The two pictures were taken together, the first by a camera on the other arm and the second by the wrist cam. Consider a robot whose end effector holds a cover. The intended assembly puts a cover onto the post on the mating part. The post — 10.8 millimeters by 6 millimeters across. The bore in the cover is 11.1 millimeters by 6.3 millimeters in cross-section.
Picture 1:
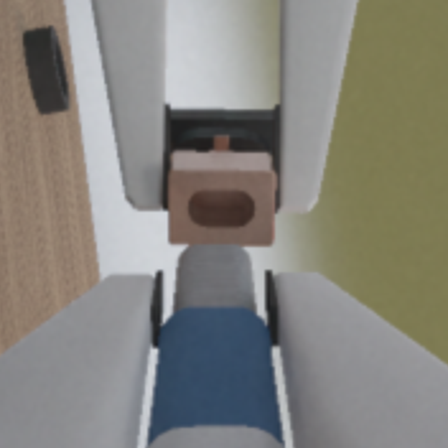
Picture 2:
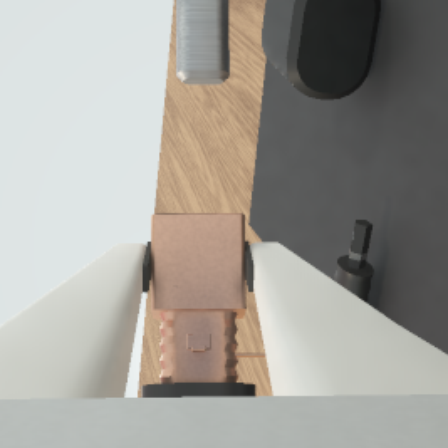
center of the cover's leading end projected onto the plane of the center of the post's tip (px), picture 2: (197, 77)
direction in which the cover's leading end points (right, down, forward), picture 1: [0.02, 0.24, -0.97]
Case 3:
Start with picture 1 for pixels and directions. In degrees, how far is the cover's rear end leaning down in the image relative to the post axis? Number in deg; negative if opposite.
0
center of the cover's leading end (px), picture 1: (221, 208)
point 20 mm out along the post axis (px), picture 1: (214, 233)
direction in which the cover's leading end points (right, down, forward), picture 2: [-0.01, -0.98, 0.22]
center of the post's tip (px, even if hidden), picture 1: (214, 262)
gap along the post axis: 29.6 mm
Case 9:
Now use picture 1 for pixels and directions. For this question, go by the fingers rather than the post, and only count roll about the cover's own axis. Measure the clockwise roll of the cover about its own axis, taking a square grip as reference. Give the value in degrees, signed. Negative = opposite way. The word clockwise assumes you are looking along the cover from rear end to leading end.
0
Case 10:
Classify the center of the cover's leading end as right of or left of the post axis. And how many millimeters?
1.2 mm right
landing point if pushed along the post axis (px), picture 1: (222, 248)
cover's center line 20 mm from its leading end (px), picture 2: (198, 323)
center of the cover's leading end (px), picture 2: (198, 221)
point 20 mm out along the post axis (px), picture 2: (203, 176)
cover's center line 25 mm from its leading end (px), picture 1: (220, 181)
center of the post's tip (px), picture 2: (203, 81)
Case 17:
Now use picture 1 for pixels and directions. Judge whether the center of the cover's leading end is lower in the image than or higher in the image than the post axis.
higher
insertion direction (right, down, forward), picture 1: [0.02, 0.24, -0.97]
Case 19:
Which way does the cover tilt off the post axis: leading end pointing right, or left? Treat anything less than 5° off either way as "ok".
ok
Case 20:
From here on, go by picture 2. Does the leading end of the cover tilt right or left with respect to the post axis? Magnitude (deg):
0°
